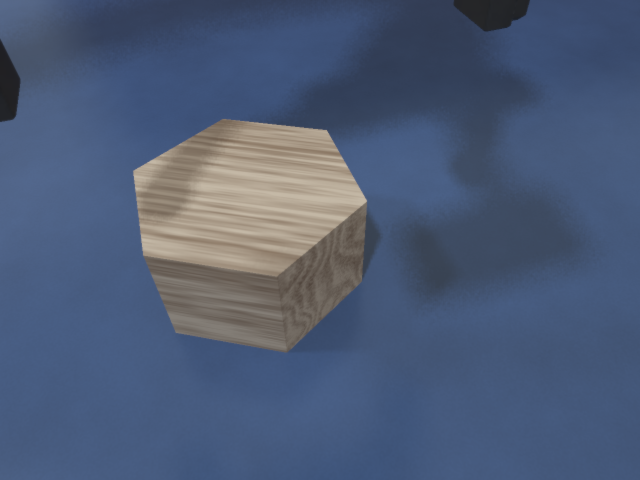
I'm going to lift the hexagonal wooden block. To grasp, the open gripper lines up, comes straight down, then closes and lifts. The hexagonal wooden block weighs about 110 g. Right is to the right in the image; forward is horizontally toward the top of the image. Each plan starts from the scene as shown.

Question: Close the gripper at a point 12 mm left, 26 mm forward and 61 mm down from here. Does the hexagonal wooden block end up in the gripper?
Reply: Yes

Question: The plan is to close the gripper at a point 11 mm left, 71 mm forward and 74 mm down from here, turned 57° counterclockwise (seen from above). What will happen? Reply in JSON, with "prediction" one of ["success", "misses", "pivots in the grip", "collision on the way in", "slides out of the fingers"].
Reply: {"prediction": "collision on the way in"}

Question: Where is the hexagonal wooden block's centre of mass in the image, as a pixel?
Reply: [253, 229]

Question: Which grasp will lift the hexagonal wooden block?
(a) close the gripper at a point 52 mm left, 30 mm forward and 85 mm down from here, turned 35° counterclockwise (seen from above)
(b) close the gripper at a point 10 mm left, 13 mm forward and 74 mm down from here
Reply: (b)

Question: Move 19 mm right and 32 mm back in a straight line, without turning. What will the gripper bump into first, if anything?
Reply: Nothing

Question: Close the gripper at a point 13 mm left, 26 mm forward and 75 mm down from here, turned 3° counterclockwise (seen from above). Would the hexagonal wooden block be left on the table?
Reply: No

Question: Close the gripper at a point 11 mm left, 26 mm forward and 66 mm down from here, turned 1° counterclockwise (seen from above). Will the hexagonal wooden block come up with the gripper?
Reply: Yes

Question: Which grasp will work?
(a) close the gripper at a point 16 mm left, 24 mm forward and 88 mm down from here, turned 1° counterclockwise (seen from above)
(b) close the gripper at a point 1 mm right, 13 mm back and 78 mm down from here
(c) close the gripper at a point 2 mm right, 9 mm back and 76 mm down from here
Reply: (a)

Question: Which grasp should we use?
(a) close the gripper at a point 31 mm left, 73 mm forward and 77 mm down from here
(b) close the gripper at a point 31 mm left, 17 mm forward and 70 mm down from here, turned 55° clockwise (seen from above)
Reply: (b)
